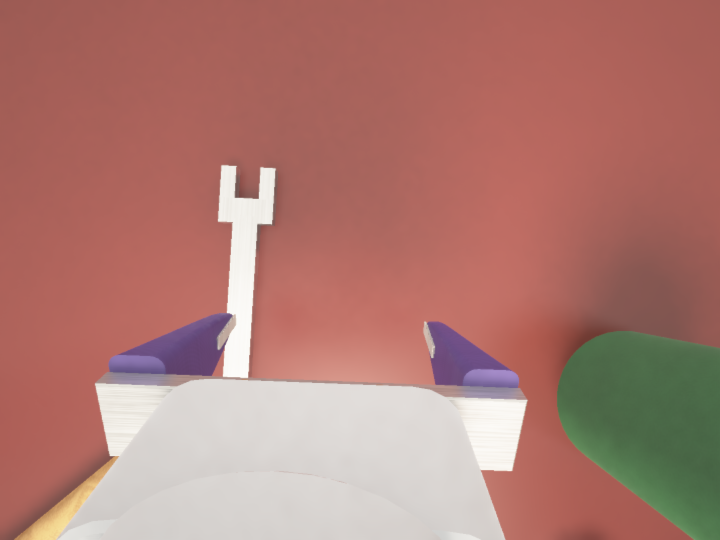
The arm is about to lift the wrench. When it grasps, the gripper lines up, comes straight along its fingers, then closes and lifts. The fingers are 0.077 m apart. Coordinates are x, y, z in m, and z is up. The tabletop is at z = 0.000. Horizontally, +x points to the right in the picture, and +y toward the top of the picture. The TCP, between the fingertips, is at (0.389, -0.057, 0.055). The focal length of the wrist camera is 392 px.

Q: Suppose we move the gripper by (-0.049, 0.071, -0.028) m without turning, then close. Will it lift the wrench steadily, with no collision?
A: No
